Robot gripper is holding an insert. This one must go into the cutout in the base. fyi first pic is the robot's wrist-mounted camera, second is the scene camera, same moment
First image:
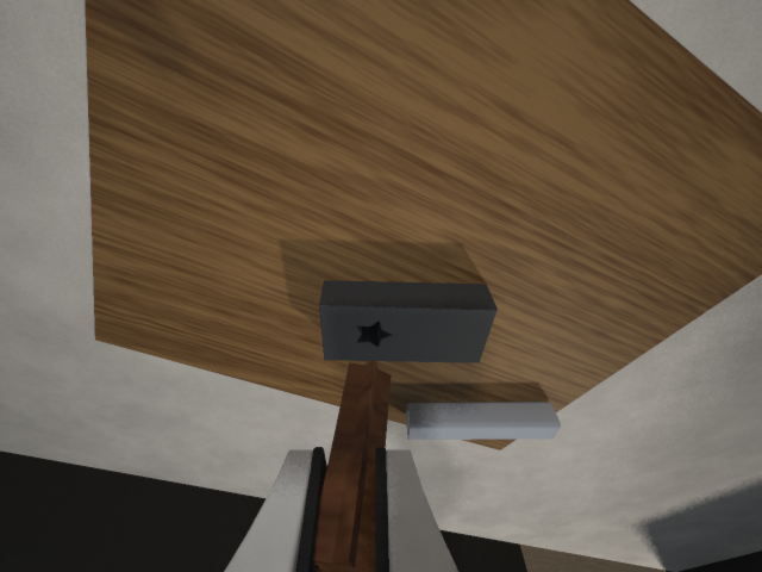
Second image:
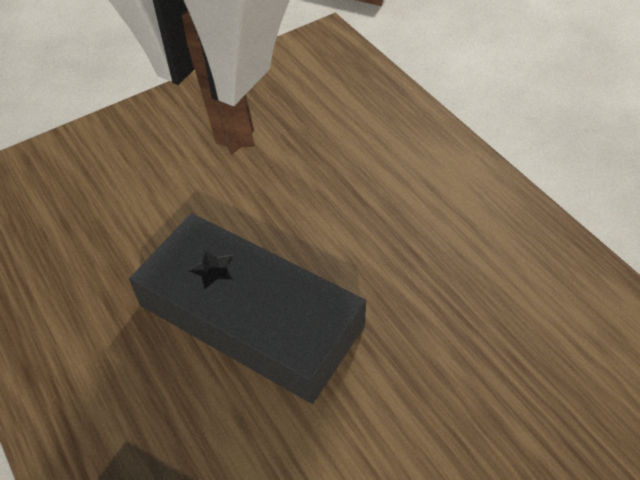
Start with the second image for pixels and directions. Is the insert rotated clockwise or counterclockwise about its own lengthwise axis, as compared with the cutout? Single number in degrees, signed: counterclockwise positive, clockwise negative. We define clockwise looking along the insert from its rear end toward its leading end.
+2
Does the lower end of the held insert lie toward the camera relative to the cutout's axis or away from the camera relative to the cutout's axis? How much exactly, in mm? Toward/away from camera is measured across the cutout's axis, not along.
Away, 17.4 mm
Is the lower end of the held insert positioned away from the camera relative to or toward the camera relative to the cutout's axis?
Away
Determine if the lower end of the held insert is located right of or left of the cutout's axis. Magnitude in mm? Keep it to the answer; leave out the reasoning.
Right, 15.3 mm
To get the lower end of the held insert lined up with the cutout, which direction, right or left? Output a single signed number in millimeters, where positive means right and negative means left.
-15.3
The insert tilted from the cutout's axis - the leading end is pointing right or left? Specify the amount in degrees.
Right, 4°
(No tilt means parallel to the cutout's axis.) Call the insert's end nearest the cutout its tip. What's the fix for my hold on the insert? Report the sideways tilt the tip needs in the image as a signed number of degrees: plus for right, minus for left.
-4°
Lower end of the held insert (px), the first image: (368, 373)
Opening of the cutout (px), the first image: (372, 334)
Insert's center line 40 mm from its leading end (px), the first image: (343, 542)
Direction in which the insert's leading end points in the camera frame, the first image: [0.10, -0.60, 0.79]
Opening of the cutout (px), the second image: (212, 268)
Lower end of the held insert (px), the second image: (237, 140)
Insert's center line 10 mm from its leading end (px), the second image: (230, 114)
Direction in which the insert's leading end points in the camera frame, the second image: [0.10, 0.66, 0.74]
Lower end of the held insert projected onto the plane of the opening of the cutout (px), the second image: (250, 219)
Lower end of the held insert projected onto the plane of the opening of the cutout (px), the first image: (369, 291)
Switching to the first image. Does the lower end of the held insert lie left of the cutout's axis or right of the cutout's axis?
Left
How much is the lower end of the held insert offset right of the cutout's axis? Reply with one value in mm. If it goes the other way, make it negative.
-1.3
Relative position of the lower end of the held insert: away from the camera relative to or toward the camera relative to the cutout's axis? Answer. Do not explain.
Toward
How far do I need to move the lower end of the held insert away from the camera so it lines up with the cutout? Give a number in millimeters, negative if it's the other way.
+23.2
